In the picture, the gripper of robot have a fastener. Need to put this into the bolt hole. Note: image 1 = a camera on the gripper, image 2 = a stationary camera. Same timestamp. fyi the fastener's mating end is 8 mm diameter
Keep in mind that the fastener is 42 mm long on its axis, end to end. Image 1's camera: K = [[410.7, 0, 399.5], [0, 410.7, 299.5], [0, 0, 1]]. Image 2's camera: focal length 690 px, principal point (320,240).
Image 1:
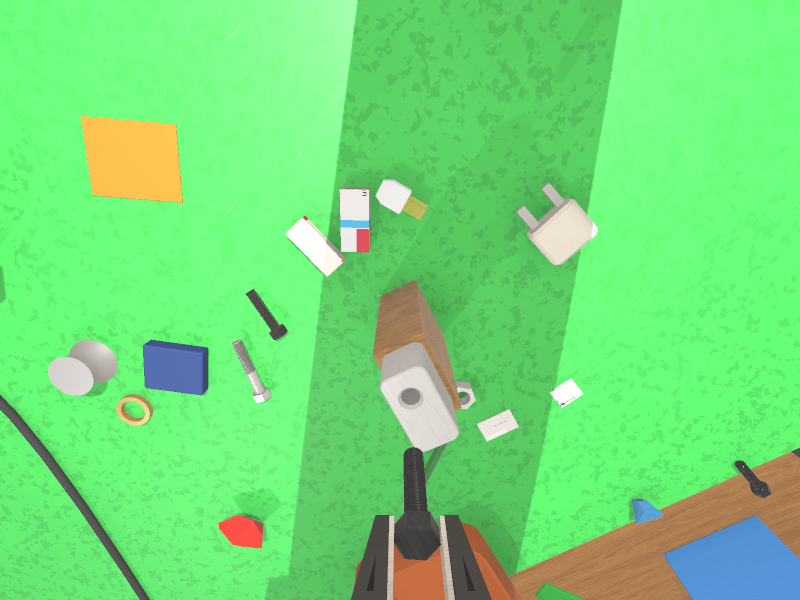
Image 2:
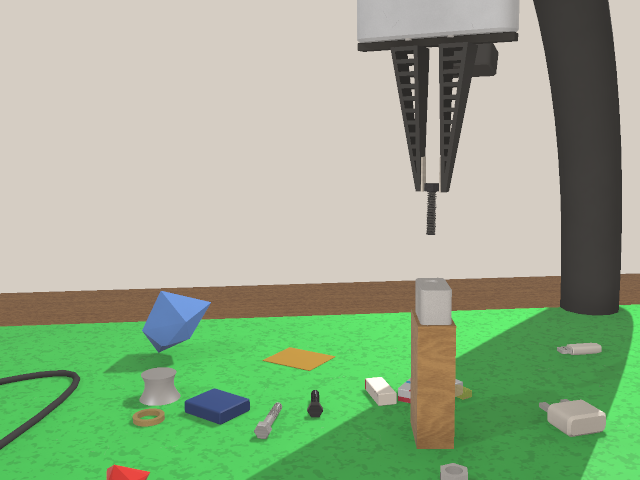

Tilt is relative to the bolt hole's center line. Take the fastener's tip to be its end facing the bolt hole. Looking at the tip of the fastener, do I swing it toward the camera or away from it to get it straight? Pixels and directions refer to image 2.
Away
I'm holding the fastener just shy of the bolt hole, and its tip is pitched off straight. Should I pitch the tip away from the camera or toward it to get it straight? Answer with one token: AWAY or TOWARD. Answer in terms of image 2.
AWAY
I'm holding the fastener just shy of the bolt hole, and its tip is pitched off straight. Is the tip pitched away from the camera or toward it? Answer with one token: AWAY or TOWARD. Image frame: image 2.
TOWARD
